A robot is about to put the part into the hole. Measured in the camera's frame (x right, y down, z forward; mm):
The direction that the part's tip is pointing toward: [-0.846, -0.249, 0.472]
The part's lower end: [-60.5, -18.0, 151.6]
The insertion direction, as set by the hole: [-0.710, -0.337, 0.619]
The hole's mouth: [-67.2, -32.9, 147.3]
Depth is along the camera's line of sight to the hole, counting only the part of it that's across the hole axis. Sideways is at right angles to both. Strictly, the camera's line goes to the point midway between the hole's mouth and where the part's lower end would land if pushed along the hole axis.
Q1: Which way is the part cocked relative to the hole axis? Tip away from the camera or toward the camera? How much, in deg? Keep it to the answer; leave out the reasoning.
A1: 9.3° toward
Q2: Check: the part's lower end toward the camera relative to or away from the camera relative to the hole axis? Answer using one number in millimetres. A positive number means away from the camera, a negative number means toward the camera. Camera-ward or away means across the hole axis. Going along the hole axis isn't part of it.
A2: 12
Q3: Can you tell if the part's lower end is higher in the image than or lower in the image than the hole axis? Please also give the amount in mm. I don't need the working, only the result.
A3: 10 mm lower
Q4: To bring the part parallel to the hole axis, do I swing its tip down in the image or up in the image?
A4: Up
